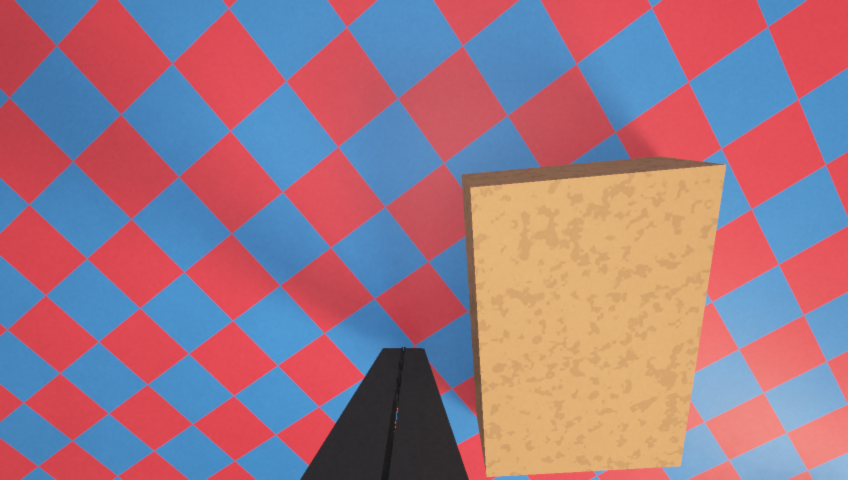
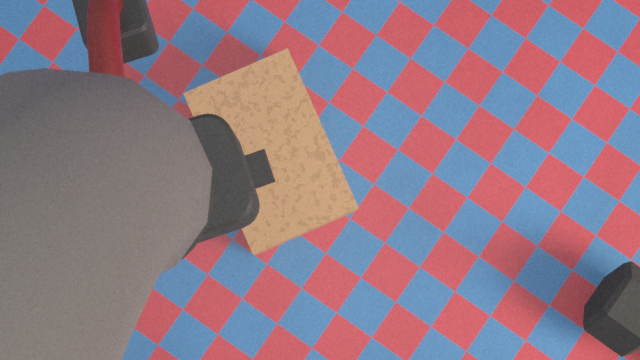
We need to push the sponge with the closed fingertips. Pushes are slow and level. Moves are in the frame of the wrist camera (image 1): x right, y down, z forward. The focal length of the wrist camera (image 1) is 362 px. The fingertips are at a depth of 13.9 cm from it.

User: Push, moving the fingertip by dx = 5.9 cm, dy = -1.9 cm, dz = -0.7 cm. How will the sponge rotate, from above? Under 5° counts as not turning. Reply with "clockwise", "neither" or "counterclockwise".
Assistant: neither

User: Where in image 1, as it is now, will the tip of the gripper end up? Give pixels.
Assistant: (563, 306)

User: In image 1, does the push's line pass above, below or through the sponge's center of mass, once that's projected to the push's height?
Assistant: Through it
